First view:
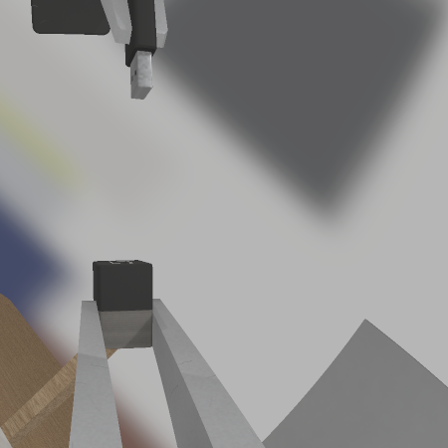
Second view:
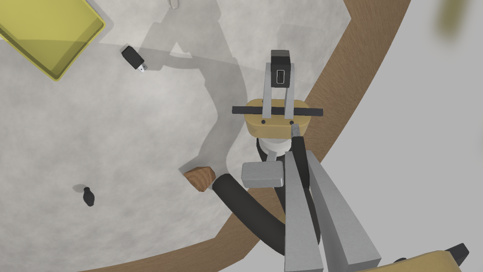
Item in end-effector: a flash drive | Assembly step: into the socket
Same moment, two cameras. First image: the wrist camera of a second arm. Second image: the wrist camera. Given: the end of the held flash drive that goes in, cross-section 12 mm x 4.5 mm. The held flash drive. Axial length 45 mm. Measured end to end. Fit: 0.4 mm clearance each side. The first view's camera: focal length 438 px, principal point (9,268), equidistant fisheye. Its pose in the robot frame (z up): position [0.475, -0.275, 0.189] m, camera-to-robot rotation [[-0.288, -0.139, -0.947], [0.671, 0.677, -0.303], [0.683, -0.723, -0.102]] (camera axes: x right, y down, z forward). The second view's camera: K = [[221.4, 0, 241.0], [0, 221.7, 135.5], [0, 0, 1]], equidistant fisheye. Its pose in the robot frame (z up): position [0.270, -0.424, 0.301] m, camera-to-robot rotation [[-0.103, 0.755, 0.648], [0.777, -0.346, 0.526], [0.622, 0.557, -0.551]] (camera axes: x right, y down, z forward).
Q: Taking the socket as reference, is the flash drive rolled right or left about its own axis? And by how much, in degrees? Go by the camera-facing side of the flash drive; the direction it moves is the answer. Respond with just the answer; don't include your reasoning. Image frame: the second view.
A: left, 2°

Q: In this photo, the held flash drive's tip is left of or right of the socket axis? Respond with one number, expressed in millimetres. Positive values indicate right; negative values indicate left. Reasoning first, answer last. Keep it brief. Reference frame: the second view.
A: Tip at (294,129), socket at (280,76)
Gap along the axis ≈ 51.6 mm
Pushed straight in, it lands at (291,81)
Its miss has a component of 10.2 px right
Scale that way ≈ 1.23 px/mm
Offset = 10.2 / 1.23 = 8.3 mm
Final answer: 8.3

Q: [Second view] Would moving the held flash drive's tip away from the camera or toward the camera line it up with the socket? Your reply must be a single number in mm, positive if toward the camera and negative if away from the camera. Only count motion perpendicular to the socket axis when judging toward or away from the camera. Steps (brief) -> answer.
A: The second view: tip at (294,129), socket at (280,76)
The first view: tip at (141,93), socket at (120,262)
Let g be the gap along the axis, d the offset away from the second view's camera, and s the offset to the right in the second view
s ≈ 8.3 mm
In the second view it looks 34.2 mm out along the axis: 0.59 g + 0.8 d - 0.03 s = 34.2
In the first view it looks 51.4 mm out along the axis: 1.0 g - 0.05 d + 0.01 s = 51.4
Solving: g = 51.6 mm, d = 5.0 mm
Final answer: 5.0

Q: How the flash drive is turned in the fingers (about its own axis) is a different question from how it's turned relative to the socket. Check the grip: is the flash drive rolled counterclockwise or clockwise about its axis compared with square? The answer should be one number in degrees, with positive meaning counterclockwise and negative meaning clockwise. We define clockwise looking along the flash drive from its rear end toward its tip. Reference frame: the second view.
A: 0

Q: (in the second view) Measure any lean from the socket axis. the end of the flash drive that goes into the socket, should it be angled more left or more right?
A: right
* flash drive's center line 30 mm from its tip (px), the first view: (138,9)
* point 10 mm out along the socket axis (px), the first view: (119,229)
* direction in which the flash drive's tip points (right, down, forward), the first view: [-0.05, 1.00, 0.08]
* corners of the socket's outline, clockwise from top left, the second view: (277,70), (284,70), (283,83), (277,82)
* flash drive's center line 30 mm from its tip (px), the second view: (300,169)
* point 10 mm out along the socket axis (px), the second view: (280,84)
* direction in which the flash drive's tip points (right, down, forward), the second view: [0.03, -0.79, 0.62]
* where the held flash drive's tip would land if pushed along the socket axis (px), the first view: (150,262)
